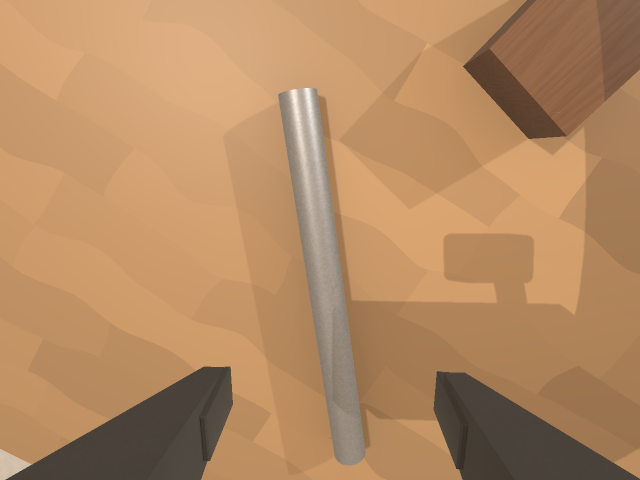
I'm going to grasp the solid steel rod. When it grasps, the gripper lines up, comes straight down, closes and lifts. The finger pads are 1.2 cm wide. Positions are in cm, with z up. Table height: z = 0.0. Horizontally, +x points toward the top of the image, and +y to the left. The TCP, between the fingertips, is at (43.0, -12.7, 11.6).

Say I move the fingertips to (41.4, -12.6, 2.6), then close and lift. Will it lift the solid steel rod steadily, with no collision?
No.

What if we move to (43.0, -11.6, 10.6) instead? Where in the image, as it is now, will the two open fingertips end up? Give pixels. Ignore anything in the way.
(201, 363) and (384, 367)

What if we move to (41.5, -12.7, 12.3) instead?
(226, 452) and (436, 459)

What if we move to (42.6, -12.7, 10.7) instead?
(240, 379) and (424, 384)

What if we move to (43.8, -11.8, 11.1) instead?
(200, 348) and (395, 352)

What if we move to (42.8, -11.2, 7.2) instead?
(223, 318) and (361, 321)

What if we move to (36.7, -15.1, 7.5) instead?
(323, 458) and (454, 462)

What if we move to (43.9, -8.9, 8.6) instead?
(144, 304) and (299, 306)

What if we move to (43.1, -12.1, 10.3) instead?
(222, 353) and (399, 357)
